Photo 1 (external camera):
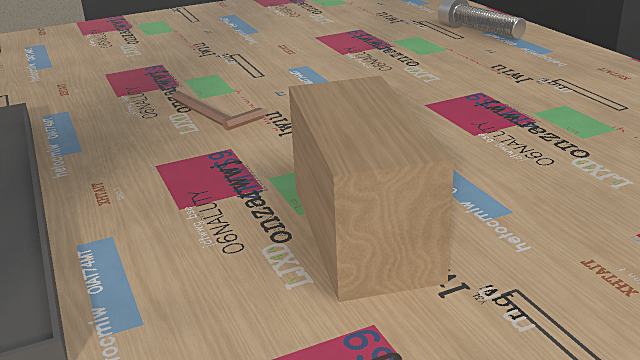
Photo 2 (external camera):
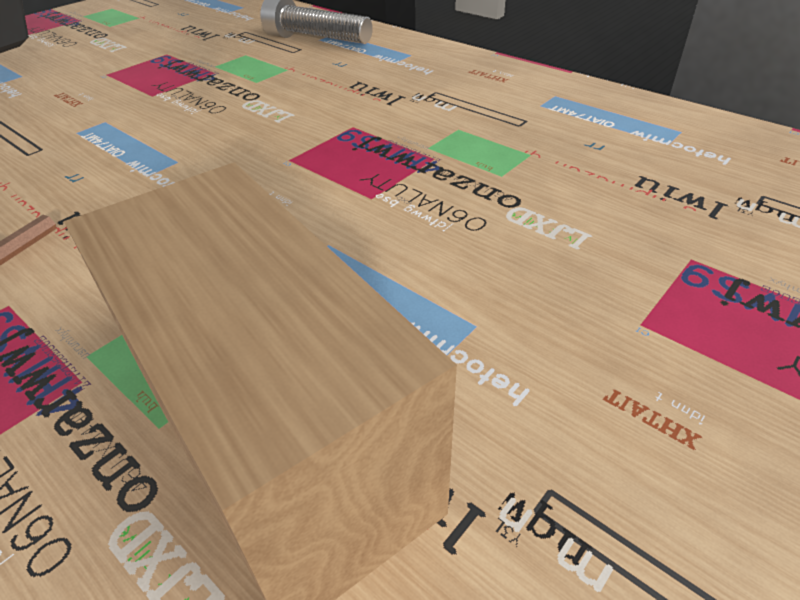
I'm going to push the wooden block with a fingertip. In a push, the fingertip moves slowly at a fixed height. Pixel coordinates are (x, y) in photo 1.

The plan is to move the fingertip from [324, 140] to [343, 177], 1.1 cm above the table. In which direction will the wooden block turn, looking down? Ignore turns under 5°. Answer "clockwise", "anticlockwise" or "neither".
neither
